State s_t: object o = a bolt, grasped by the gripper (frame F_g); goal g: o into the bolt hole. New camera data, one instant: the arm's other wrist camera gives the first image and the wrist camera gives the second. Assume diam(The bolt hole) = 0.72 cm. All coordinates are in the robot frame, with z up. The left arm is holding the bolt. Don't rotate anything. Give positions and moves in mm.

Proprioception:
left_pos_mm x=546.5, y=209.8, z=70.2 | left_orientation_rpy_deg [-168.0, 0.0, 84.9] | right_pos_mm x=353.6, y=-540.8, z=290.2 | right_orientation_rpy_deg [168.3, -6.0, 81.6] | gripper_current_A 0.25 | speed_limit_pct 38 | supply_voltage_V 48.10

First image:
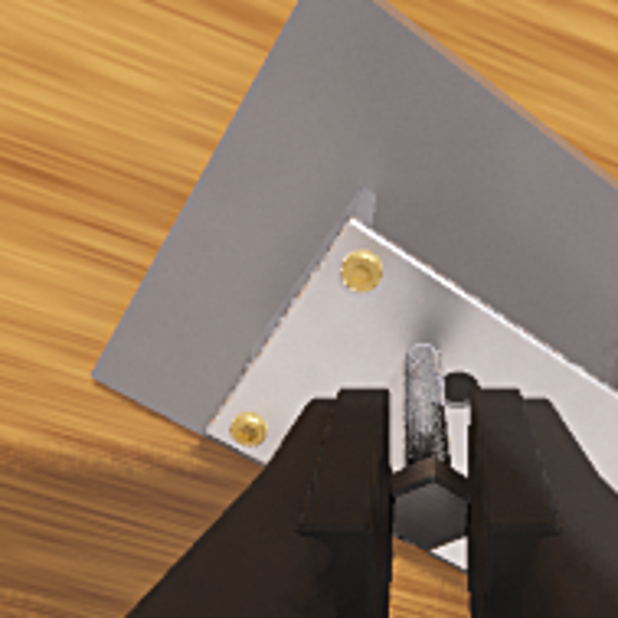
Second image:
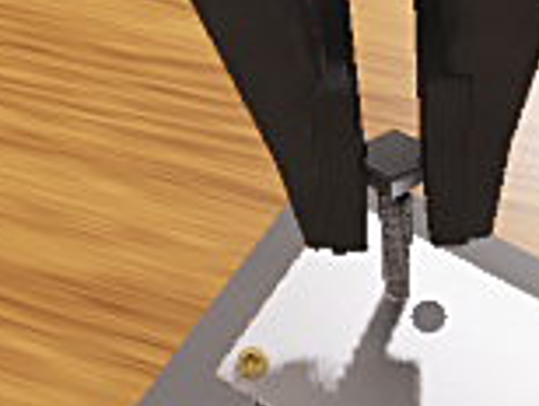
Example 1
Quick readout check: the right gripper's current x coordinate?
353.6
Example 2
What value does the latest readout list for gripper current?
0.25 A
